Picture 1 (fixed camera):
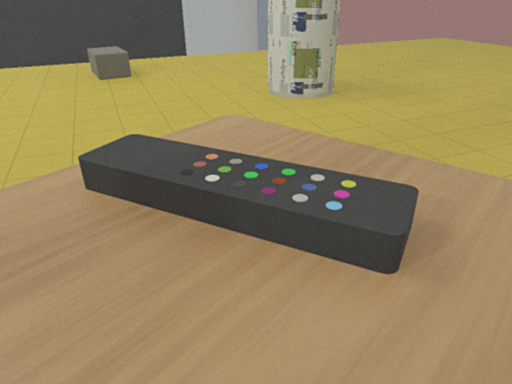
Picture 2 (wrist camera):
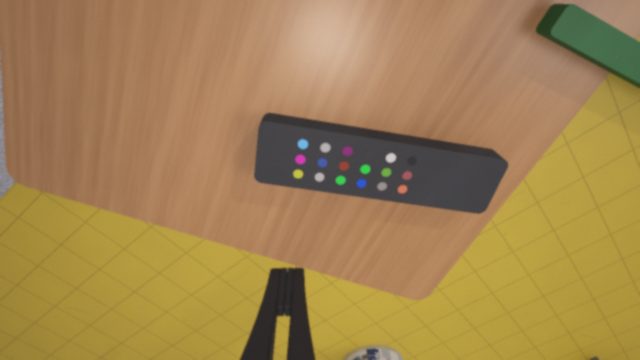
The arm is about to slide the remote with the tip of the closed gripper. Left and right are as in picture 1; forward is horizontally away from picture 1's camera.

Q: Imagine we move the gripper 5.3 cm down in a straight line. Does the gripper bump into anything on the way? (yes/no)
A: no
